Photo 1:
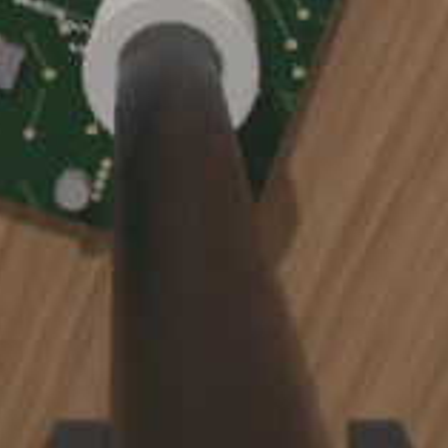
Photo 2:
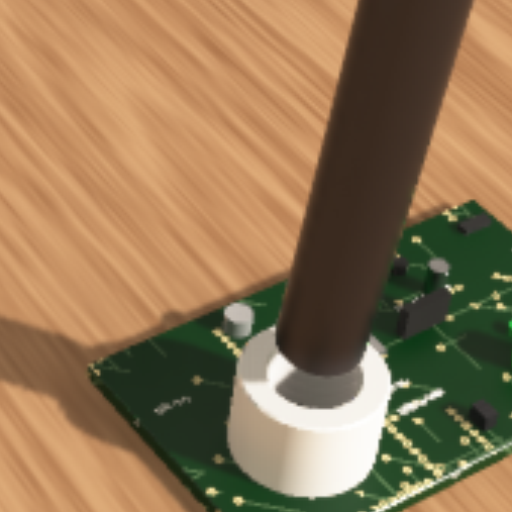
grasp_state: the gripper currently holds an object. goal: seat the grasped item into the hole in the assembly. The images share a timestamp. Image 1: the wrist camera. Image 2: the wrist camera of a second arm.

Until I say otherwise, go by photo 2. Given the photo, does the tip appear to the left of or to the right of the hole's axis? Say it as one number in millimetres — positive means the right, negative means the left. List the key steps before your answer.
Tip at [320, 340], hole at [314, 373]
Gap along the axis ≈ 7.9 mm
Pushed straight in, it lands at [314, 373]
Its miss has a component of 0.3 px to the right
Scale that way ≈ 5.98 px/mm
Offset = 0.3 / 5.98 = 0.1 mm
Answer: 0.1

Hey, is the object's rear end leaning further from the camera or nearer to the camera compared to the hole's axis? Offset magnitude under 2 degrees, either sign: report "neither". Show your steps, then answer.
If it were straight, the object would be seen about 47° from end-on
It's seen about 41° from end-on
Its rear end leans 47 - 41 = 6° nearer to the camera, so its tip points further from the camera
Answer: Nearer

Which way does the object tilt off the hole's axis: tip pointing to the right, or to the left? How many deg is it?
3 degrees left
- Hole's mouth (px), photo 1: [170, 75]
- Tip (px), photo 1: [169, 94]
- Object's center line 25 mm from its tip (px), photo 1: [175, 146]
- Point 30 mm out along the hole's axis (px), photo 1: [161, 156]
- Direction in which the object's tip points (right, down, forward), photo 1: [-0.07, -0.12, 0.99]
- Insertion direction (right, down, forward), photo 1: [0.00, -0.21, 0.98]
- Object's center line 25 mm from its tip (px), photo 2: [348, 239]
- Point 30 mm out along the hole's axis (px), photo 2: [339, 239]
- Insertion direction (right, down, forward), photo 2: [-0.05, 0.75, 0.66]
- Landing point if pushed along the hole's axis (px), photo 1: [171, 75]

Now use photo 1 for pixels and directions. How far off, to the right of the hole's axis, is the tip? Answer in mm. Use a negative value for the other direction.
0.0
